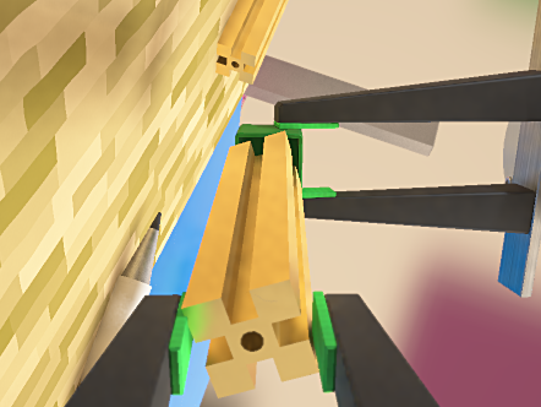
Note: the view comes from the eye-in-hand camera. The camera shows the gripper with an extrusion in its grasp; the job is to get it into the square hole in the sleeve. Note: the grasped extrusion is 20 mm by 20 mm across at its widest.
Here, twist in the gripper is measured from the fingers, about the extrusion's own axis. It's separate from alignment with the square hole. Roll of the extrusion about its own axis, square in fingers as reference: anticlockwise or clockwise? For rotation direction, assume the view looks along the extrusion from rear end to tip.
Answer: anticlockwise

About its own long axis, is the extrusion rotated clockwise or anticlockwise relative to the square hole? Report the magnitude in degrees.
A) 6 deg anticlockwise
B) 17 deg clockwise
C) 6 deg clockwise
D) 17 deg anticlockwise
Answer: D

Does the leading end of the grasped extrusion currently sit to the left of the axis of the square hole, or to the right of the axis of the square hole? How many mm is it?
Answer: 0.8 mm left

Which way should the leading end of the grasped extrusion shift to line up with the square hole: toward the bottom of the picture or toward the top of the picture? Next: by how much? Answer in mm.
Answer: 2.2 mm down

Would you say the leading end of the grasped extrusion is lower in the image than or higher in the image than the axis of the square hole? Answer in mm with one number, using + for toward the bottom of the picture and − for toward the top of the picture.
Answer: -2.2

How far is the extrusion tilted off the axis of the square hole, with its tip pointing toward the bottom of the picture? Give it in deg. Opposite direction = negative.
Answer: -4
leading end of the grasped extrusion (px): (266, 166)
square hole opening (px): (268, 167)
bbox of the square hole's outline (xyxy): [238, 137, 299, 197]
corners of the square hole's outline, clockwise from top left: (238, 137), (299, 138), (297, 197), (239, 196)
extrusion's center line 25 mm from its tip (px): (264, 186)
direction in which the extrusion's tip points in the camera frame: [-0.03, -0.44, 0.90]
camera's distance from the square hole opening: 24.2 cm
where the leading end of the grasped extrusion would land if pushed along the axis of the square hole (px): (266, 161)
